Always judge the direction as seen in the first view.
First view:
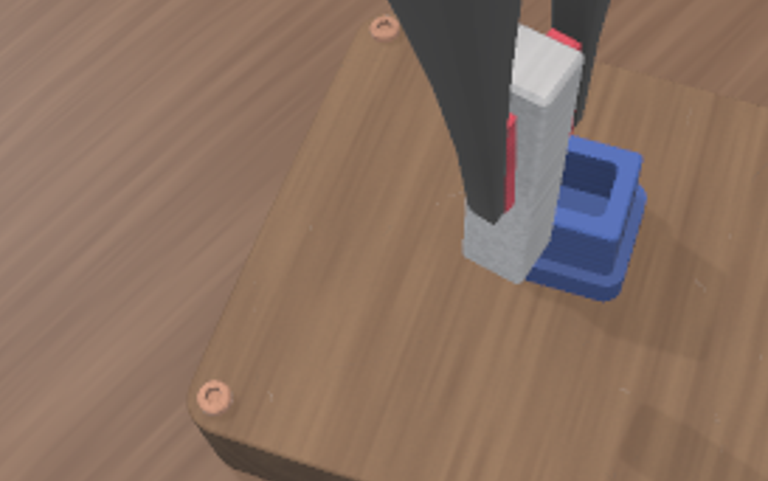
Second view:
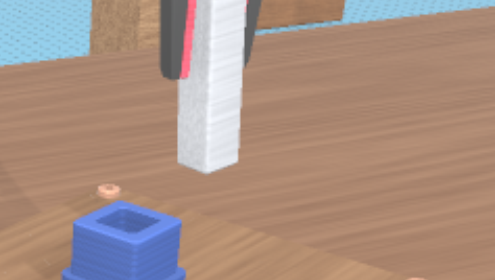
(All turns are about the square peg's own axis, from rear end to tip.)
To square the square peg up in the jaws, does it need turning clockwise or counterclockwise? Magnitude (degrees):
clockwise, 5°
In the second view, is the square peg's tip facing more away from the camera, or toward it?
away
